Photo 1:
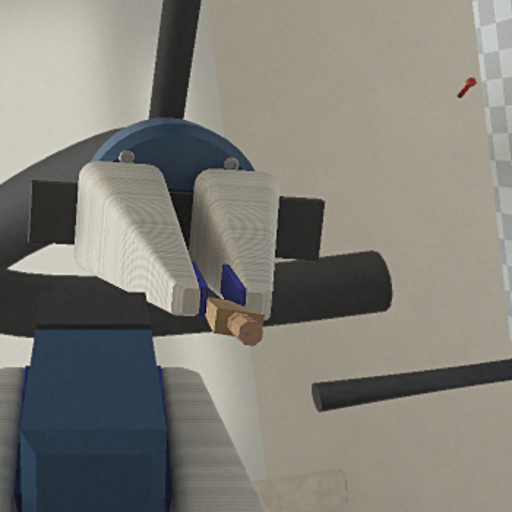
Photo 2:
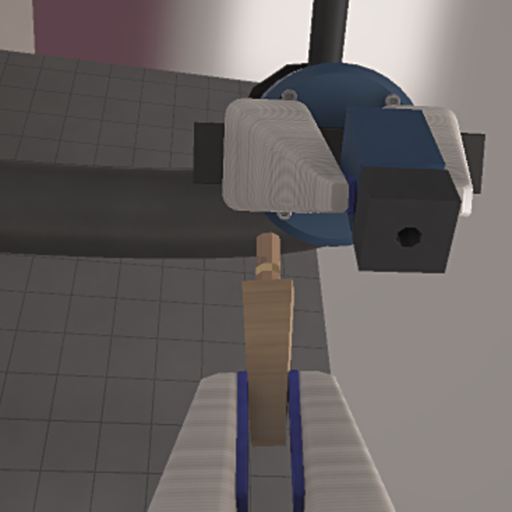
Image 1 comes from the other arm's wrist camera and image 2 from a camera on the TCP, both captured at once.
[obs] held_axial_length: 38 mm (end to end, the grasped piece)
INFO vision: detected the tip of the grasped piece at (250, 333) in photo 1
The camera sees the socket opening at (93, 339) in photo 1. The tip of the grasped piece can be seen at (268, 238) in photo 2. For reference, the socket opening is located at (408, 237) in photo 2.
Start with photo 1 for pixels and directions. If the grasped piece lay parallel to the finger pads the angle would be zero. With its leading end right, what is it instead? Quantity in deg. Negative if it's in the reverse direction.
-1

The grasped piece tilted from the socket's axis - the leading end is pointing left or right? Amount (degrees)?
4 degrees right

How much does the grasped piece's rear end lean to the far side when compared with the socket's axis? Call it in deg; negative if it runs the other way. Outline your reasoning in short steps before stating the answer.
Leading end at (250, 333)
30 mm back along its center line: (221, 309)
If it were straight, that would be at (221, 264)
The difference has a component of 40.2 px to the far side
At about 4.37 px/mm, that's 40.2 / 4.37 = 9.2 mm
Its rear end leans asin(9.2 / 30) = 18° that way, so its leading end points to the near side
Answer: 18
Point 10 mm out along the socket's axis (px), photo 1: (93, 312)
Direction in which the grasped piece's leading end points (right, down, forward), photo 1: [0.00, -0.05, -1.00]
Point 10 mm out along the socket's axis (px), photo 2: (418, 270)
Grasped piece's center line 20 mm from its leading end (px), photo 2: (268, 336)
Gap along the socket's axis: 1.9 mm
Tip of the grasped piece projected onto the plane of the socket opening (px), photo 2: (268, 232)
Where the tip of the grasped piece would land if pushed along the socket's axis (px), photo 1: (253, 339)

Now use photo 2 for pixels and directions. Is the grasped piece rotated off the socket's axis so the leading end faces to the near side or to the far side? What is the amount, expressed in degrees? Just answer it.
18 degrees to the near side
